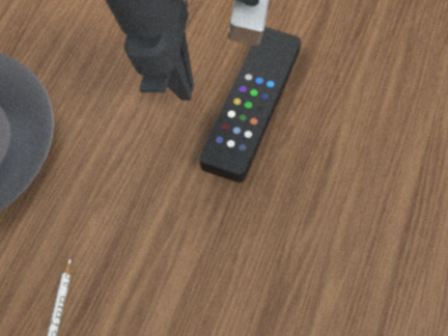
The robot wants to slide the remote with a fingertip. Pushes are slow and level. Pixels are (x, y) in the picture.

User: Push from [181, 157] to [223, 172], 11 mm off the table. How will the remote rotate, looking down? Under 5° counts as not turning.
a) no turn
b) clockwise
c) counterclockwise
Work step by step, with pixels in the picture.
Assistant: In the picture, it goes mostly right.
The center of mass is at [252, 101].
The push's line passes below the center of mass.
Pushing right, below the center of mass, turns it counterclockwise.
Answer: c
